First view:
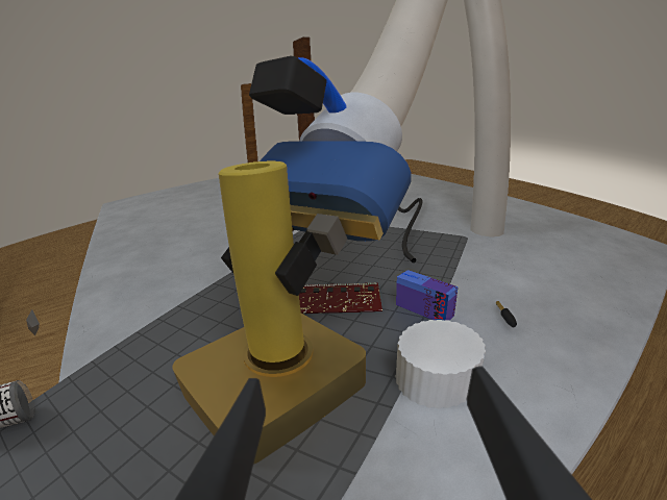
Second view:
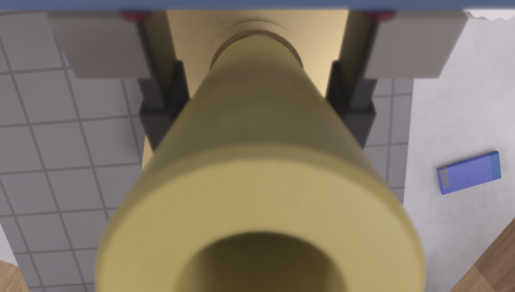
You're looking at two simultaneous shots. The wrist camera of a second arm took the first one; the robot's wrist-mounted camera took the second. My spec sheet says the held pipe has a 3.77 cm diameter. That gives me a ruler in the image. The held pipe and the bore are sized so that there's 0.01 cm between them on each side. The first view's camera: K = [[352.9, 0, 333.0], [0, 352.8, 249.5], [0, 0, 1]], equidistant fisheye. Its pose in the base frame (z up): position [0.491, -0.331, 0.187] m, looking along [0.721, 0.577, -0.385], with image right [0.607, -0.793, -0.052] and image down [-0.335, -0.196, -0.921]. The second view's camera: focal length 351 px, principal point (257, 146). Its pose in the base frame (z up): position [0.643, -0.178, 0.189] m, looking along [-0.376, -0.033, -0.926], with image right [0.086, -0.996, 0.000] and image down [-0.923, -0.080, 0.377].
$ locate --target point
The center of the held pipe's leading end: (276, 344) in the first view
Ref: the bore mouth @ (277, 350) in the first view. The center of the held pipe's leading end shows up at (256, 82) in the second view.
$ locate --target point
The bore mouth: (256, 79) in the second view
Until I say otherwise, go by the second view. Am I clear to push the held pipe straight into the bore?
Yes. It's lined up and straight, so push it straight in.
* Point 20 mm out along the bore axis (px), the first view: (273, 326)
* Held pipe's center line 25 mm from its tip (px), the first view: (271, 313)
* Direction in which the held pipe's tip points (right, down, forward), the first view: [0.05, 0.92, 0.39]
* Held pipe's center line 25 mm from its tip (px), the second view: (256, 97)
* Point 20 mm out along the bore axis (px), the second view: (256, 90)
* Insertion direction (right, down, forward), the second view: [0.00, -0.38, 0.93]
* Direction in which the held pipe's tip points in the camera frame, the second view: [-0.01, -0.38, 0.93]
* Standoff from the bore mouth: 5 mm
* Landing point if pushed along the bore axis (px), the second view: (256, 79)
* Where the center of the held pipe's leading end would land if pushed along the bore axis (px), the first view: (277, 350)
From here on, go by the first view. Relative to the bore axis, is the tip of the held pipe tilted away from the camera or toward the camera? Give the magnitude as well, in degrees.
0 degrees
